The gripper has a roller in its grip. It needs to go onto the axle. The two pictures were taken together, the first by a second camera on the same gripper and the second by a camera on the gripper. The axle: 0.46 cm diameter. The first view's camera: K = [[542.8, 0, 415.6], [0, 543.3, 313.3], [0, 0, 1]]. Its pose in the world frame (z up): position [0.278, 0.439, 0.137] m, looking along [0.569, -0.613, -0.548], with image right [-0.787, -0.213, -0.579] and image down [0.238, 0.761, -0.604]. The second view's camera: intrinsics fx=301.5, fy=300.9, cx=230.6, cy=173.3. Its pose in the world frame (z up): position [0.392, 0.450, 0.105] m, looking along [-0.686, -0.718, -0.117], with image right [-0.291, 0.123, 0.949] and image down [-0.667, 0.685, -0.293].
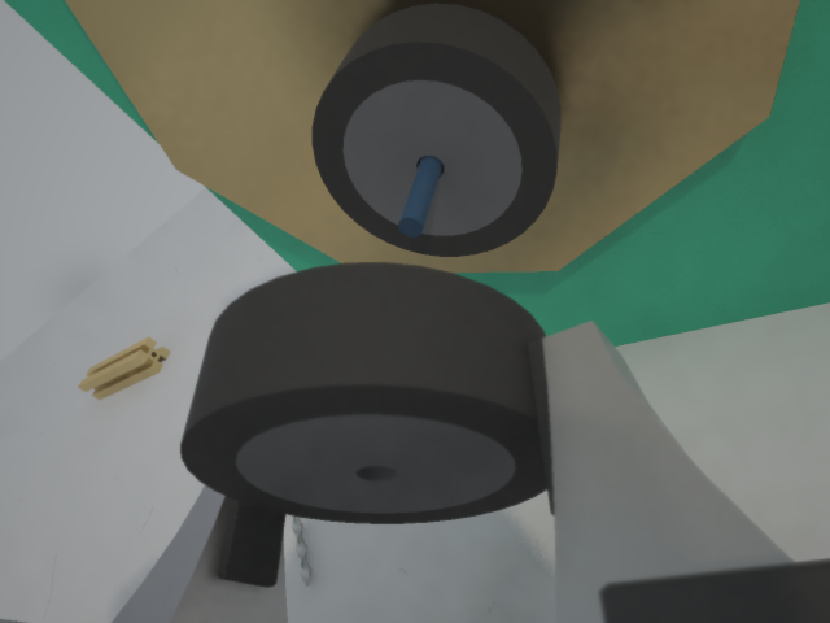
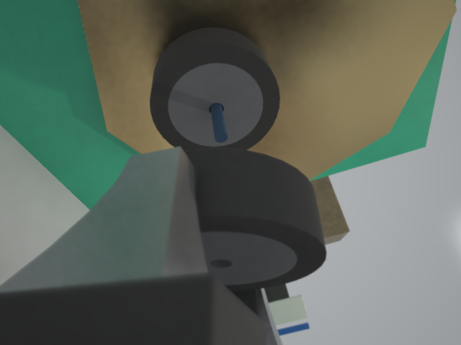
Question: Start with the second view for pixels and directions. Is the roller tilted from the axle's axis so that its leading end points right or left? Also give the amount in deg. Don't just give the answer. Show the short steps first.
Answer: Leading end at (222, 205)
10 mm back along its center line: (221, 239)
If it were straight, that would be at (226, 235)
The difference has a component of 5.4 px left
At about 3.97 px/mm, that's 5.4 / 3.97 = 1.4 mm
Its tail end leans asin(1.4 / 10) = 8° that way, so its leading end points right
Final answer: right, 8°

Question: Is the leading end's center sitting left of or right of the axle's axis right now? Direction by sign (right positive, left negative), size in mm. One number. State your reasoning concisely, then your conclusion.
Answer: Leading end at (222, 205), axle at (221, 137)
Gap along the axis ≈ 28.9 mm
Pushed straight on, it lands at (213, 141)
Its miss has a component of 8.1 px left
Scale that way ≈ 2.93 px/mm
Offset = 8.1 / 2.93 = 2.8 mm
Final answer: -2.8

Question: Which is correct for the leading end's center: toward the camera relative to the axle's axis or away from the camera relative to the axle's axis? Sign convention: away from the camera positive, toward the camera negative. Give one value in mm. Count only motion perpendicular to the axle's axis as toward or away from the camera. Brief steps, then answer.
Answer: The second view: leading end at (222, 205), axle at (221, 137)
The first view: leading end at (381, 367), axle at (410, 227)
Let g be the gap along the axis, d the offset away from the second view's camera, and s the offset to the right in the second view
s ≈ -2.8 mm
In the second view it looks 18.2 mm out along the axis: 0.6 g + 0.8 d + 0.02 s = 18.2
In the first view it looks 21.1 mm out along the axis: 0.69 g - 0.45 d - 0.57 s = 21.1
Solving: g = 29.0 mm, d = 1.1 mm
Final answer: +1.1

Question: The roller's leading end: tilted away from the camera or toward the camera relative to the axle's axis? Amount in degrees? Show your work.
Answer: If it were straight, the roller would be seen about 50° from end-on
It's seen about 60° from end-on
Its tail end leans 60 - 50 = 10° away from the camera, so its leading end points toward the camera
Final answer: toward, 10°

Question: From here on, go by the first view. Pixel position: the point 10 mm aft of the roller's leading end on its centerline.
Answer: (379, 429)

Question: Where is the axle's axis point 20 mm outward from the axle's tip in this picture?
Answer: (382, 311)

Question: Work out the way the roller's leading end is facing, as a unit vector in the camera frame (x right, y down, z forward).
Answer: [0.00, -0.81, 0.58]

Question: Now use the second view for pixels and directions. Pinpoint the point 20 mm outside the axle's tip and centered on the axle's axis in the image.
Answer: (227, 178)

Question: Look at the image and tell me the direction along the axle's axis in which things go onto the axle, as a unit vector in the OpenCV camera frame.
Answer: [-0.12, -0.69, 0.72]

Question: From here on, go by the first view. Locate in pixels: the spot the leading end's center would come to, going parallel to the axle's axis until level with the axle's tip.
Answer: (421, 237)

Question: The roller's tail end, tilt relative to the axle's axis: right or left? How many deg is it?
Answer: right, 13°
